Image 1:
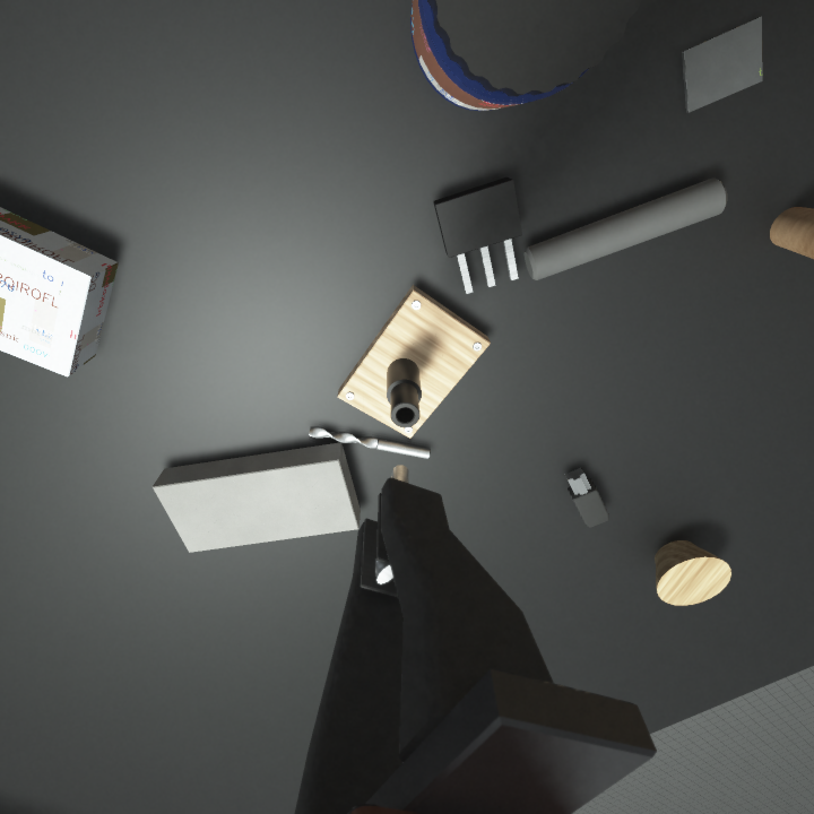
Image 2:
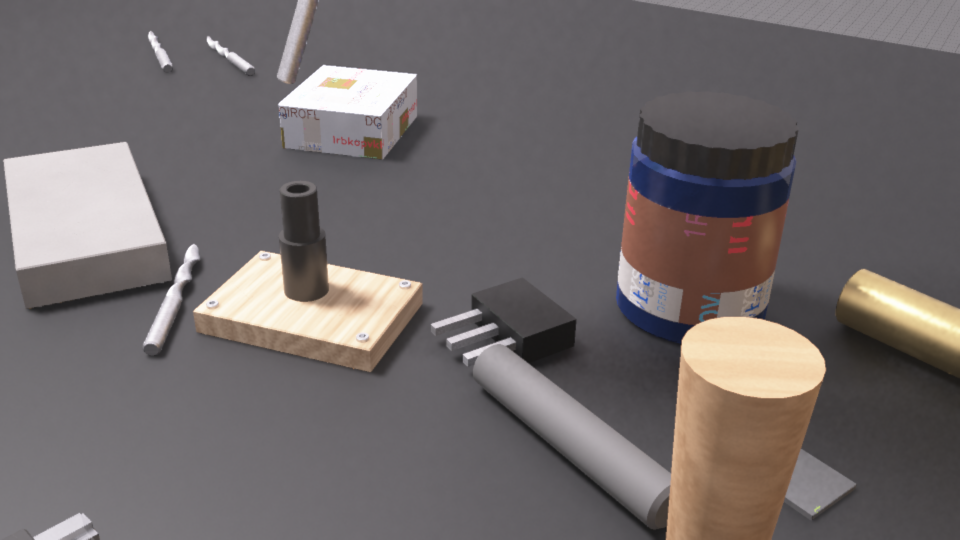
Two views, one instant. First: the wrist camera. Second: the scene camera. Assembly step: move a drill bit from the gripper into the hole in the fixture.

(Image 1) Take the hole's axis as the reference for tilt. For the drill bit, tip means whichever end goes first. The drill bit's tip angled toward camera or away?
away
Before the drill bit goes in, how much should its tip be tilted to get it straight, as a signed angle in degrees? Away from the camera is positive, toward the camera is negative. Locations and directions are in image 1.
-20°
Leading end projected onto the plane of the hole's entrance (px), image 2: (294, 185)
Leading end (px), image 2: (285, 81)
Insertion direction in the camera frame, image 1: [-0.03, -0.51, 0.86]
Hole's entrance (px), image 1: (405, 415)
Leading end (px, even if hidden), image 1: (400, 472)
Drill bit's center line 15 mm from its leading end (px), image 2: (296, 42)
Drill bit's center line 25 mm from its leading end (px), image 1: (397, 495)
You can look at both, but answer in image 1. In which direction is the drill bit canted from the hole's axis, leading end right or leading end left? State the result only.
Right
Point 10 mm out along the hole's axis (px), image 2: (296, 164)
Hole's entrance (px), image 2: (298, 188)
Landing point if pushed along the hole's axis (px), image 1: (399, 417)
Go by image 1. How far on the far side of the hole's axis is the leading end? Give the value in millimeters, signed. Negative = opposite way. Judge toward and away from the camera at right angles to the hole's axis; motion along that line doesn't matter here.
1
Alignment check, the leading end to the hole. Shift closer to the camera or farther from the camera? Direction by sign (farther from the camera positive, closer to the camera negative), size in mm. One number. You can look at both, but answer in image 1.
-1
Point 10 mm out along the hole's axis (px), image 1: (405, 427)
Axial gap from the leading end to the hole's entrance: 42 mm
